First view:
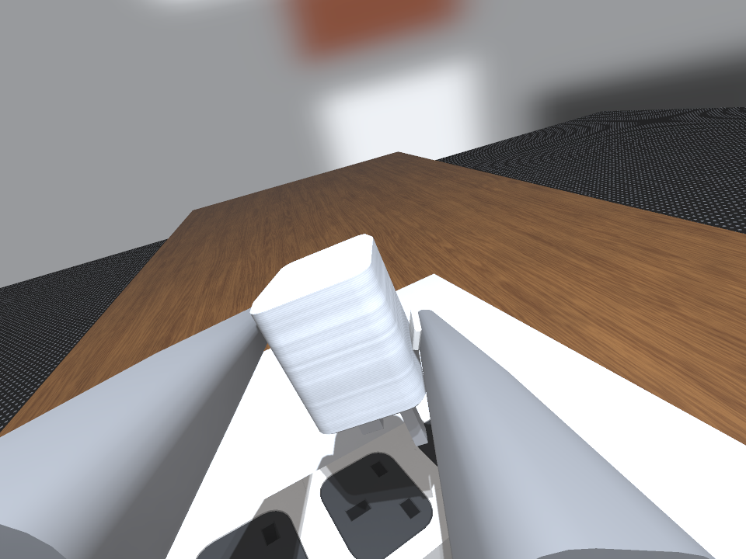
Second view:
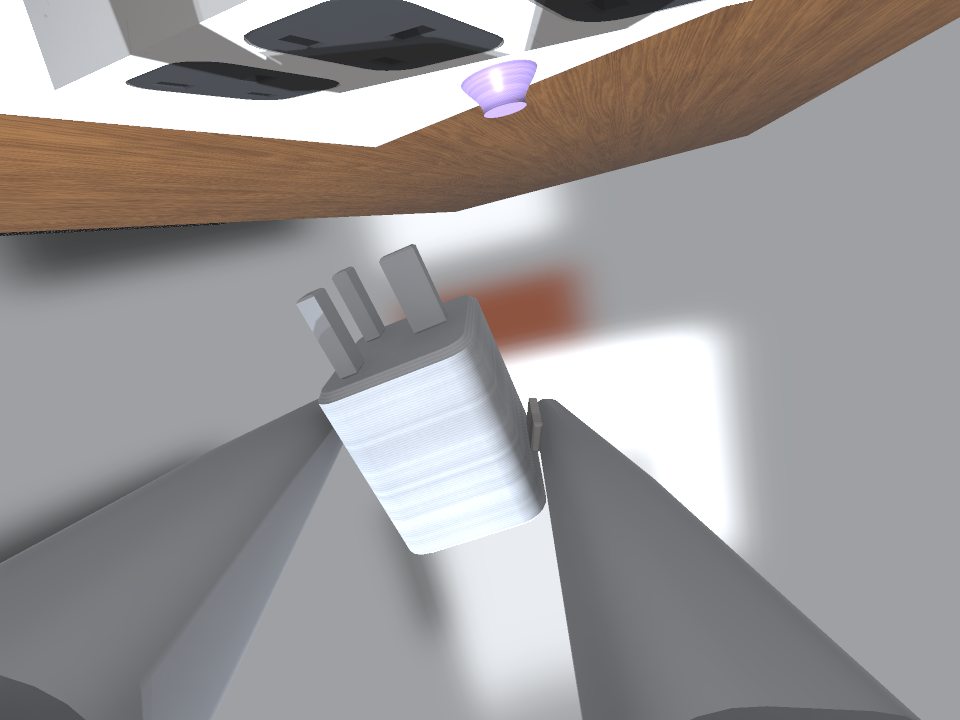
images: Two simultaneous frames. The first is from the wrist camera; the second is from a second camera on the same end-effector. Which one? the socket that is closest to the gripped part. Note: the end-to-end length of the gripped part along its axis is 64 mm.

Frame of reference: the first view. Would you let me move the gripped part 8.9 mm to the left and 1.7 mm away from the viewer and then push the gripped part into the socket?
Not yet. Tilt the gripped part's tail end 19 deg to the right, pivoting on its tip. Twist it 33 deg anticlockwise, as seen from its tail end. Then make that move, and slide it straight in.
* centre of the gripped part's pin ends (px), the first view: (393, 422)
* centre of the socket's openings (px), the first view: (374, 499)
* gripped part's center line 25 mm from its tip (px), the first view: (366, 367)
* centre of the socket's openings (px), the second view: (382, 43)
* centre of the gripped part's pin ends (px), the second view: (365, 264)
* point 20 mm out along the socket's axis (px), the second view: (396, 160)
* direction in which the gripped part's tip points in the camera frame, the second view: [-0.38, -0.85, -0.36]
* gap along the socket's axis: 40.2 mm
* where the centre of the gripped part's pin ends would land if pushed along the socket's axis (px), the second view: (332, 44)
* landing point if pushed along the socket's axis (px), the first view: (396, 501)
